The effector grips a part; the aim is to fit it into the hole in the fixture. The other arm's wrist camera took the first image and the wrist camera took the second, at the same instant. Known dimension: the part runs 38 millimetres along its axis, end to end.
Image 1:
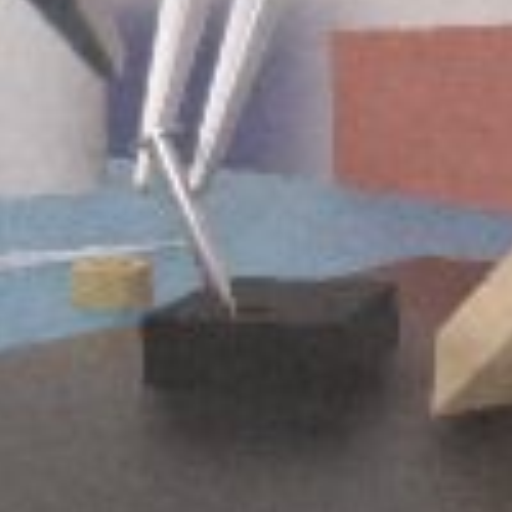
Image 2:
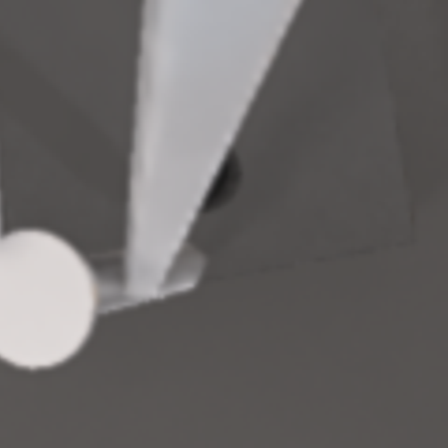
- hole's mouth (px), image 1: [254, 308]
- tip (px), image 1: [232, 315]
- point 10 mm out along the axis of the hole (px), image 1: [252, 259]
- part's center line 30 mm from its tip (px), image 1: [171, 173]
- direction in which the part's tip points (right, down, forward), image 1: [0.41, 0.89, -0.19]
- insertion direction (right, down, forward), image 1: [0.03, 1.00, 0.01]
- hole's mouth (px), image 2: [203, 173]
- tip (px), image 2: [204, 259]
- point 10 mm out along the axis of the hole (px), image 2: [212, 178]
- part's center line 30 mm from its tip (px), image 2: [75, 289]
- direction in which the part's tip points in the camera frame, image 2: [0.46, -0.08, 0.88]
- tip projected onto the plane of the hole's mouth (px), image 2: [204, 259]
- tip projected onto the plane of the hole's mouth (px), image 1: [232, 317]

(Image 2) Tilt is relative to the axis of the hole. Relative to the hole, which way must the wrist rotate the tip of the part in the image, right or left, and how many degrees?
Left, 26 degrees

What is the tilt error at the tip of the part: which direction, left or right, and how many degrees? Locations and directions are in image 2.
Right, 26°

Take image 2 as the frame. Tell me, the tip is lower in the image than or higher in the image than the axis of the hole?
lower
